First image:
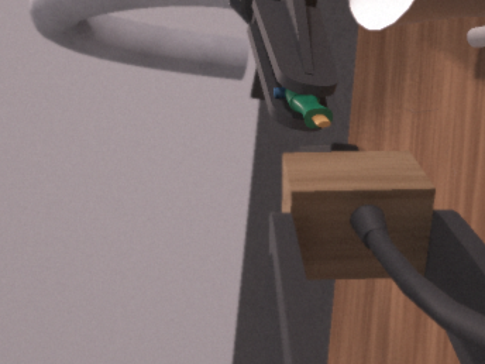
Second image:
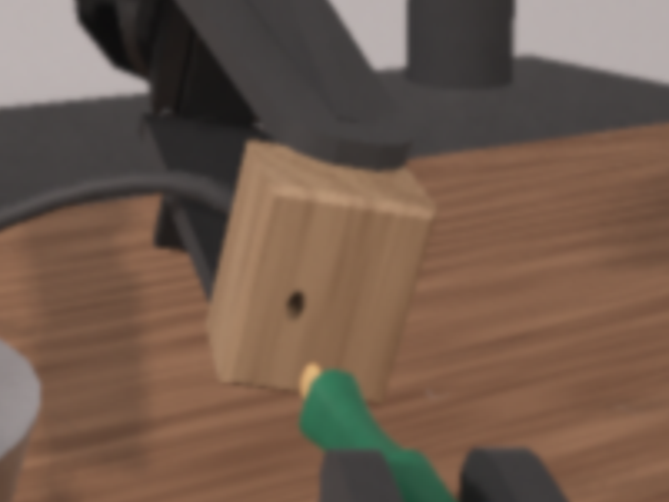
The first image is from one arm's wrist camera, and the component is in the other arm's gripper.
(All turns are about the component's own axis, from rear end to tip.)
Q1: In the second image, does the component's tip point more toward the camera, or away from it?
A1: Away
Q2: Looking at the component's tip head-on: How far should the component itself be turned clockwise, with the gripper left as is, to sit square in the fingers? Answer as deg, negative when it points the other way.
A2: +15
